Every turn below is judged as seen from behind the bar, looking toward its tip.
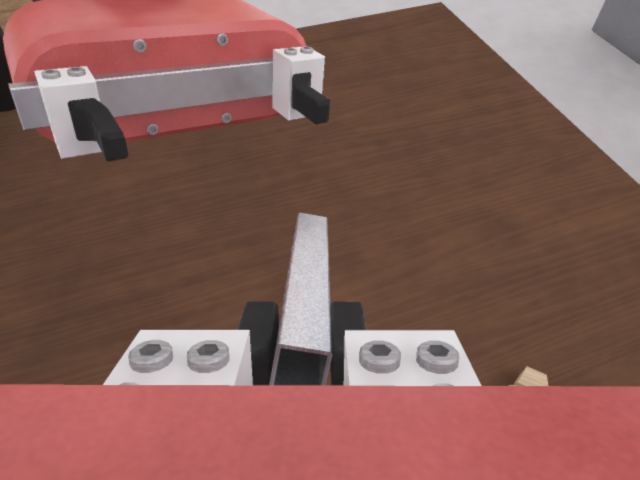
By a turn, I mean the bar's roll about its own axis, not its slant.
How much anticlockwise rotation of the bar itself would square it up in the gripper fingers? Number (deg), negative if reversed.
11
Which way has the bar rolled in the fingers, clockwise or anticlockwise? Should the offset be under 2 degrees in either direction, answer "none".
Clockwise
